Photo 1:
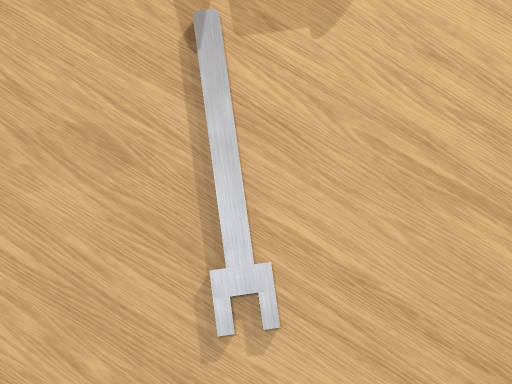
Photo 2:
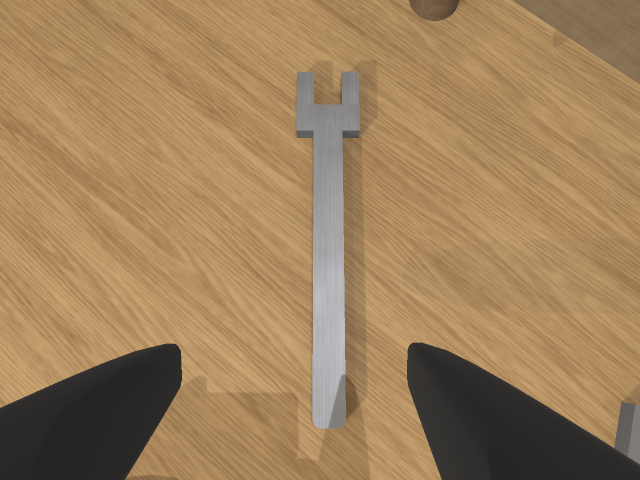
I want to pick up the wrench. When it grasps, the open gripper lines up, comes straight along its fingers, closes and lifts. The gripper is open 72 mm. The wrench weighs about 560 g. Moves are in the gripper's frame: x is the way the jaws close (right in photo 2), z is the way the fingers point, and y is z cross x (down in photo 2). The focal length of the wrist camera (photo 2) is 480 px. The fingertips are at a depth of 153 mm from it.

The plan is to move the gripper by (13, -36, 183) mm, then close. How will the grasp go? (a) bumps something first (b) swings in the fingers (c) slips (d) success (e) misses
d
